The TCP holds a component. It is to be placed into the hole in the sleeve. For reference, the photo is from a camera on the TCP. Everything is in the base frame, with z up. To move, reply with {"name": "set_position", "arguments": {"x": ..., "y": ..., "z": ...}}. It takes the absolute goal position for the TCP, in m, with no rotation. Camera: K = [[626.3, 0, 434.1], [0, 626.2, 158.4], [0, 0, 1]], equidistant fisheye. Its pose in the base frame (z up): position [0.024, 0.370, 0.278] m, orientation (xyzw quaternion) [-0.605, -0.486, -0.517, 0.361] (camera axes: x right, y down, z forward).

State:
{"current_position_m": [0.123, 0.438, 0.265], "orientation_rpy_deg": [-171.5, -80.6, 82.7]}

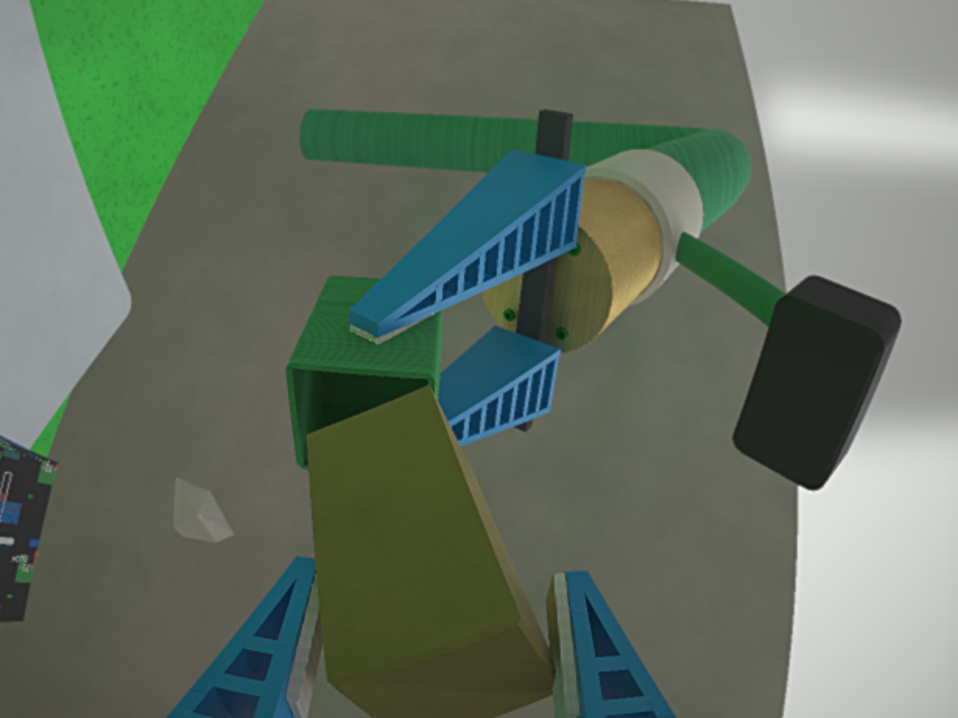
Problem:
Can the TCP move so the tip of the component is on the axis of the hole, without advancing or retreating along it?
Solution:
{"name": "set_position", "arguments": {"x": 0.122, "y": 0.437, "z": 0.256}}
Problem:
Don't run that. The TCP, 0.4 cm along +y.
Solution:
{"name": "set_position", "arguments": {"x": 0.123, "y": 0.442, "z": 0.265}}
